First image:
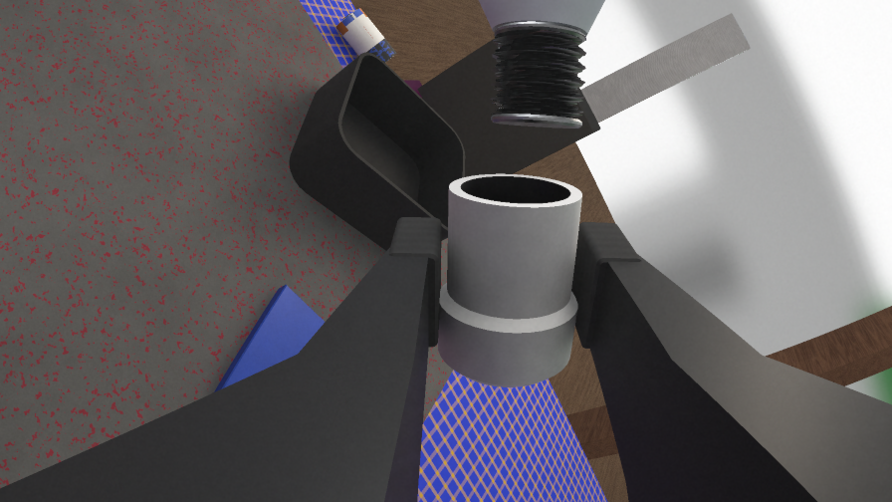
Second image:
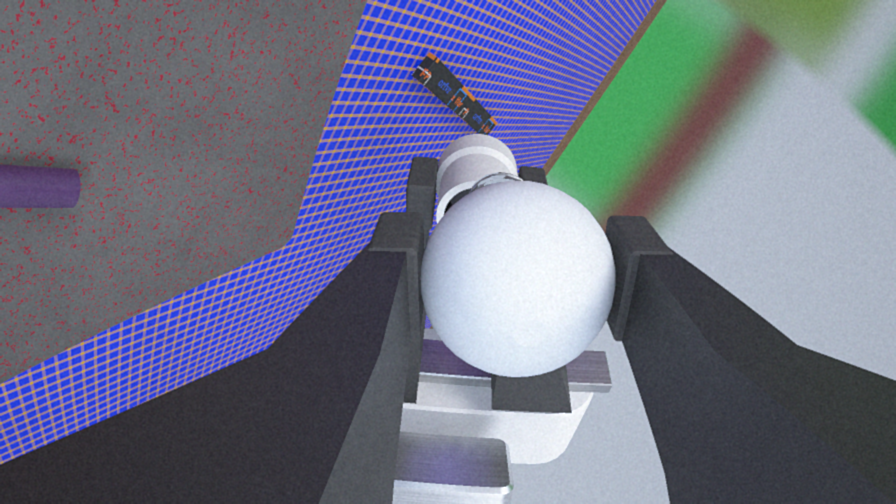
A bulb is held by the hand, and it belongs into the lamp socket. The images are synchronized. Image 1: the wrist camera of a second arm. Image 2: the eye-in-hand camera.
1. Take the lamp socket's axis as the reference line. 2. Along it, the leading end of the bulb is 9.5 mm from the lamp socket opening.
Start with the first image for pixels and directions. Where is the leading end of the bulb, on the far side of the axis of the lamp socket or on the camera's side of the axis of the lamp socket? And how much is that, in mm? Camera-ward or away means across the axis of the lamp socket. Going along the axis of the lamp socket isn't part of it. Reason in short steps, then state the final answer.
The first image: leading end at (536, 125), lamp socket at (515, 188)
The second image: leading end at (500, 204), lamp socket at (477, 218)
Let g be the gap along the axis, d the offset away from the first image's camera, and s the offset to the right in the first image
s ≈ 2.9 mm
In the first image it looks 11.6 mm out along the axis: 0.97 g + 0.24 d = 11.6
In the second image it looks -3.1 mm out along the axis: 0.5 g - 0.84 d + 0.22 s = -3.1
Solving: g = 9.5 mm, d = 10.1 mm
=> 10.1 mm to the far side

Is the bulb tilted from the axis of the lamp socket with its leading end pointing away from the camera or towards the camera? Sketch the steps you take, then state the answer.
Leading end at (536, 125)
20 mm back along its center line: (540, 16)
If it were straight, that would be at (540, 13)
The difference has a component of 1.9 px away from the camera
At about 0.59 px/mm, that's 1.9 / 0.59 = 3.2 mm
Its tail end leans asin(3.2 / 20) = 9° that way, so its leading end points towards the camera
=> towards
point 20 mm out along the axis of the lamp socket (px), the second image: (478, 261)
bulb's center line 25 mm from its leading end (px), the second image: (510, 248)
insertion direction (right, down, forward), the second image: [0.05, -0.57, 0.82]
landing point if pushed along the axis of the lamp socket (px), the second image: (498, 187)
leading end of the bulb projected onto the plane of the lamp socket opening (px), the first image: (533, 176)
